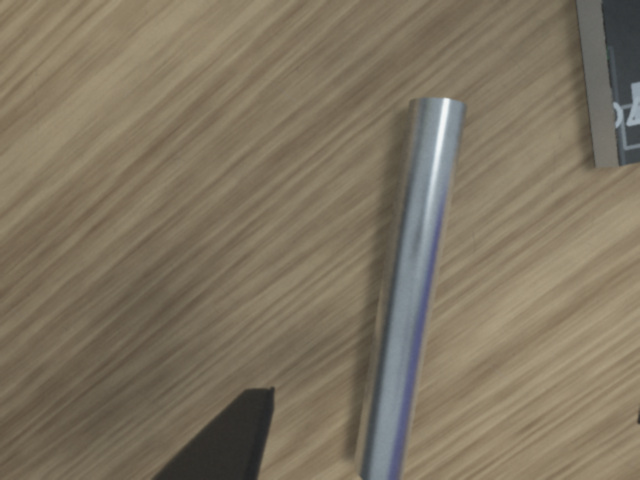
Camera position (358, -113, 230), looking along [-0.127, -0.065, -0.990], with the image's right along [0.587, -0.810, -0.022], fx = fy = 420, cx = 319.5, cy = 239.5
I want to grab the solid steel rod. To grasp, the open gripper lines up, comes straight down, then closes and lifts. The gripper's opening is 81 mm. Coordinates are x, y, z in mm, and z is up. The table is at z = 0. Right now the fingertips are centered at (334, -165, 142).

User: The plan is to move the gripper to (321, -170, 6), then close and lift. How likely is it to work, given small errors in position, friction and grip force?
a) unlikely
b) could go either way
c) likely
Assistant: c
